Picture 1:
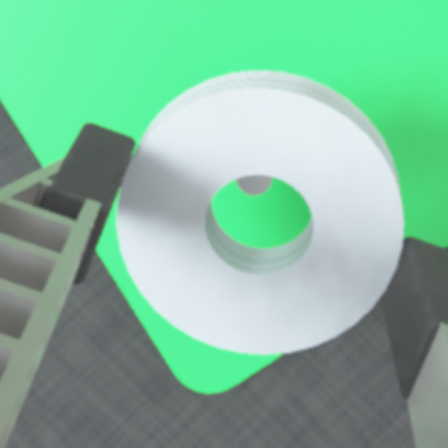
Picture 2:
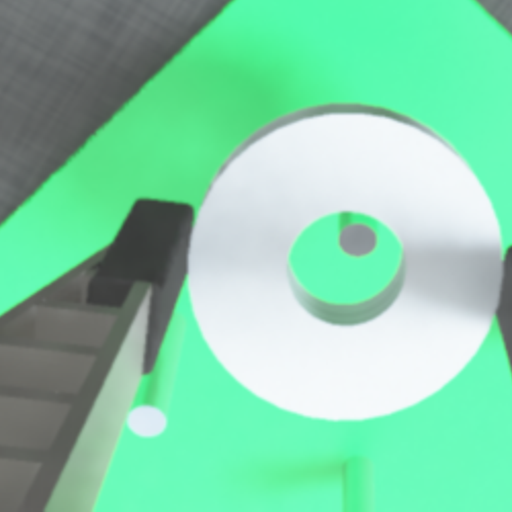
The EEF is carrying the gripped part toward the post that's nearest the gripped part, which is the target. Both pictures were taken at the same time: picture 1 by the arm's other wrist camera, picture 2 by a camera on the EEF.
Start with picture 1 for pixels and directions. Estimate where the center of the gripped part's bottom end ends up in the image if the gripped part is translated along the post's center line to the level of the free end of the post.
[261, 194]
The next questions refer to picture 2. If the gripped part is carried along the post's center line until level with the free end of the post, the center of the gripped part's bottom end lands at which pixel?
[344, 225]
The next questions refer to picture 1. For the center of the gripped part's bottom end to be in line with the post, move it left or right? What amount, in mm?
left, 1.5 mm
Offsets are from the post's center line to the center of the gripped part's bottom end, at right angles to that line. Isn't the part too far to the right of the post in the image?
Yes
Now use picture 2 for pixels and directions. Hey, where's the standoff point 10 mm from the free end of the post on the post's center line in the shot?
[358, 274]
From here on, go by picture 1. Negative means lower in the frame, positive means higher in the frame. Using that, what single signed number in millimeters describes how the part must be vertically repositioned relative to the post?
+3.3 mm
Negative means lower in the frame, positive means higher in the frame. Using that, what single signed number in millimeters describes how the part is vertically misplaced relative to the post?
-3.3 mm
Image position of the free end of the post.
[253, 176]
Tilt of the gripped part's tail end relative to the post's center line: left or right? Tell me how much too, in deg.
left, 6 degrees
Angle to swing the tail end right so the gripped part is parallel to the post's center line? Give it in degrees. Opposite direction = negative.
6
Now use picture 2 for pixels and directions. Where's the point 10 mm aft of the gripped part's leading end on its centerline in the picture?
[346, 268]
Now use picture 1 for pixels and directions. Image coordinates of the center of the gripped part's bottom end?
[263, 200]
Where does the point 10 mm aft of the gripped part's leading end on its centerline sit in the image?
[259, 225]
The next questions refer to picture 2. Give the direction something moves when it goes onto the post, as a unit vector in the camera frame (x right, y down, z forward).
[-0.01, -0.39, 0.92]
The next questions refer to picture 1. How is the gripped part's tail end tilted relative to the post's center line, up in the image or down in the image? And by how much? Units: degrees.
down, 15 degrees
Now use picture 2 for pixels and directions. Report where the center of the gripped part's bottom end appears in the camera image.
[344, 248]
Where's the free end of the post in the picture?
[357, 240]
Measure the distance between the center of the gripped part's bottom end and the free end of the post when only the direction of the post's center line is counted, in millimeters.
6.9 mm
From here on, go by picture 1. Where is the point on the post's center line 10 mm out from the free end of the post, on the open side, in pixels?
[255, 184]
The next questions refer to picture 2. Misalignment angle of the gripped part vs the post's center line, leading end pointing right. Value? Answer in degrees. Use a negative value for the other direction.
-2
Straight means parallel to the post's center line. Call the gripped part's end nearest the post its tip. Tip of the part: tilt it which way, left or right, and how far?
2° to the right
